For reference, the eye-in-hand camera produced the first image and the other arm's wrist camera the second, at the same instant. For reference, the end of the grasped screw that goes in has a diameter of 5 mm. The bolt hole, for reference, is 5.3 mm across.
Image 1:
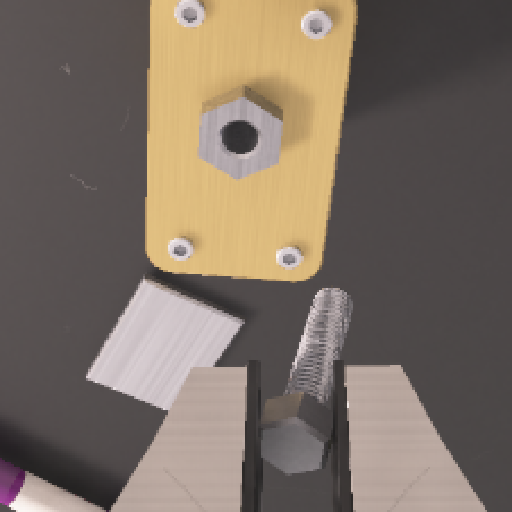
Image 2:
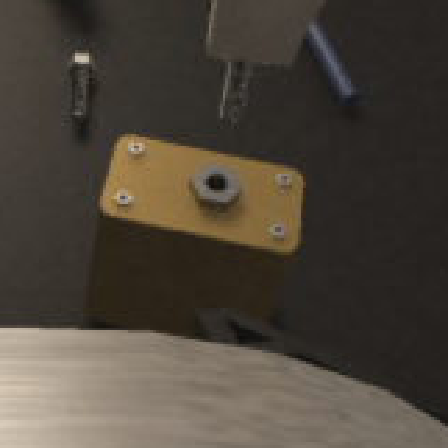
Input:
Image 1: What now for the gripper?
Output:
Swing the grasped screw's back end 12 degrees to the right, pivoting on its tip. Move the grasped screw 12.5 mm to the left and 2.5 mm toward the viewer. Then guide it straight in.

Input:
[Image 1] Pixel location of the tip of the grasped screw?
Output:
(333, 302)

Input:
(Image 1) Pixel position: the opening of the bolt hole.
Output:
(240, 139)

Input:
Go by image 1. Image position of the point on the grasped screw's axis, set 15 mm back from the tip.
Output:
(311, 380)

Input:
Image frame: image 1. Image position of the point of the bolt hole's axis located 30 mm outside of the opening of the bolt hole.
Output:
(233, 262)

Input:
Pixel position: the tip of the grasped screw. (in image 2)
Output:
(230, 117)

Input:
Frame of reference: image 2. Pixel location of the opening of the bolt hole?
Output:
(216, 182)

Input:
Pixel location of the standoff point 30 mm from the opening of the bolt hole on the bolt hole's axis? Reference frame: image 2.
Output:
(239, 94)

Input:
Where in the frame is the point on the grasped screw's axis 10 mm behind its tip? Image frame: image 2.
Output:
(238, 77)

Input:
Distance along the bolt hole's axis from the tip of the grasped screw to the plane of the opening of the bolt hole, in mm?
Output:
34.7 mm

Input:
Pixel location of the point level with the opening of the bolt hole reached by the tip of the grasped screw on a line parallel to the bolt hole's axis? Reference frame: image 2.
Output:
(204, 220)

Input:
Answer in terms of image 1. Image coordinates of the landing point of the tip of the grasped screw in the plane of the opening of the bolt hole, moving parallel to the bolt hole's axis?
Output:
(327, 155)

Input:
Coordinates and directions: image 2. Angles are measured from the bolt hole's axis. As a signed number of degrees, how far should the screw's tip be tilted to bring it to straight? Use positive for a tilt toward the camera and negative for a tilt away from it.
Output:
-11°

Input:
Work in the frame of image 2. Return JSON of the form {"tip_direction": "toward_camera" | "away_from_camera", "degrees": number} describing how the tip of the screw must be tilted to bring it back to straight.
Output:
{"tip_direction": "away_from_camera", "degrees": 11}
